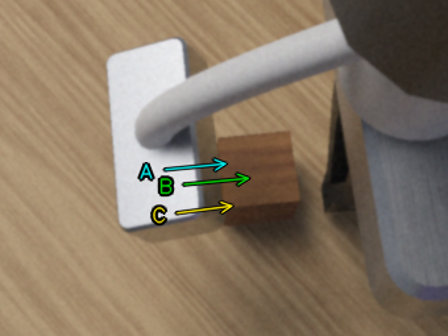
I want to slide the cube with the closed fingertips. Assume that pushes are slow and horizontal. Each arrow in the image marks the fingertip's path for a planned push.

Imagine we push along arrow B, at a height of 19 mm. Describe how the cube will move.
It slides along with almost no turn.

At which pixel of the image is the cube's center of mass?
(256, 179)

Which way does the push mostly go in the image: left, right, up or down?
right

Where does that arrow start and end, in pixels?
From (183, 184) to (248, 178)
